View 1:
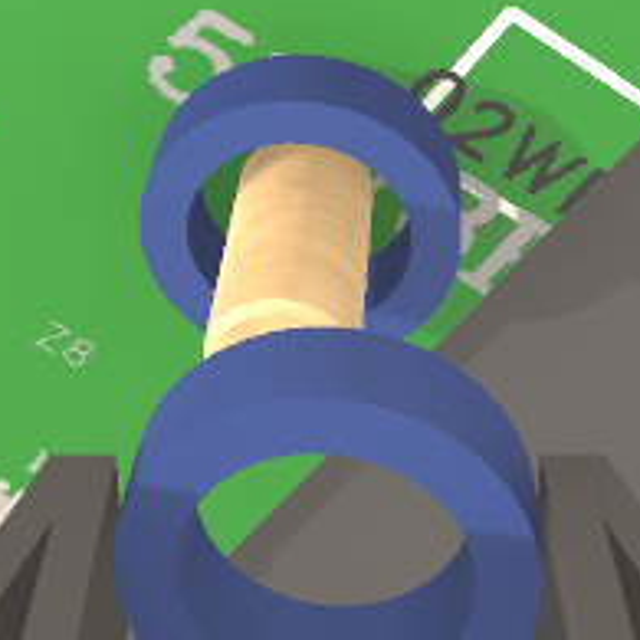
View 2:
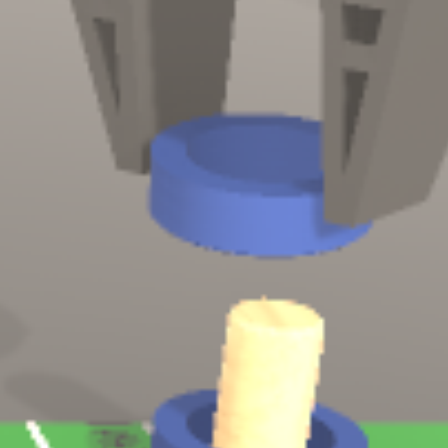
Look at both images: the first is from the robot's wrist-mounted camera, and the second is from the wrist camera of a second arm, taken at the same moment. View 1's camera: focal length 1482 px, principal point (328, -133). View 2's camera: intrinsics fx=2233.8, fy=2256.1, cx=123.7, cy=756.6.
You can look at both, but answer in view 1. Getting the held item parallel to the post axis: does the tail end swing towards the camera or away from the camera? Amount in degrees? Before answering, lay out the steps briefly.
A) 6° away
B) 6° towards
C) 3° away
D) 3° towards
If it were straight, the held item would be seen about 47° from end-on
It's seen about 41° from end-on
Its tail end leans 47 - 41 = 6° towards the camera, so its leading end points away from the camera
So: A
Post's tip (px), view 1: (279, 368)
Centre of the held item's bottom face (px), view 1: (333, 494)
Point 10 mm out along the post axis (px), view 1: (261, 486)
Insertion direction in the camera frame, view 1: [0.08, -0.41, 0.91]
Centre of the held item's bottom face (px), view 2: (260, 213)
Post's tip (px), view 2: (277, 314)
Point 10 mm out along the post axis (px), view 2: (290, 224)
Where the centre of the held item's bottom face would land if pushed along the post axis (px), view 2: (248, 301)
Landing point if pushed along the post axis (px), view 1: (344, 376)
